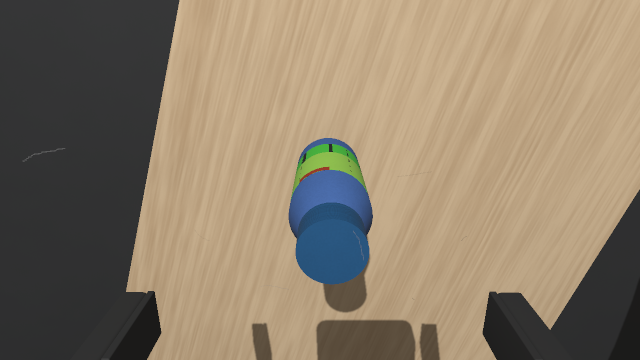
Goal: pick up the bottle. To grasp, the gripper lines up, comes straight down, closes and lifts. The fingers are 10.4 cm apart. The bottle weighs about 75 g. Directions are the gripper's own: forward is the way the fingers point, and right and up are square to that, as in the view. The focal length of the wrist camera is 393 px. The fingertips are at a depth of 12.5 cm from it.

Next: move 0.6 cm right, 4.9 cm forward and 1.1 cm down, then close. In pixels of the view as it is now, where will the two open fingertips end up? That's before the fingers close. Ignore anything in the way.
[218, 261] and [452, 261]

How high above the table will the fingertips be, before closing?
8.4 cm

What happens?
It slips out as the fingers close.
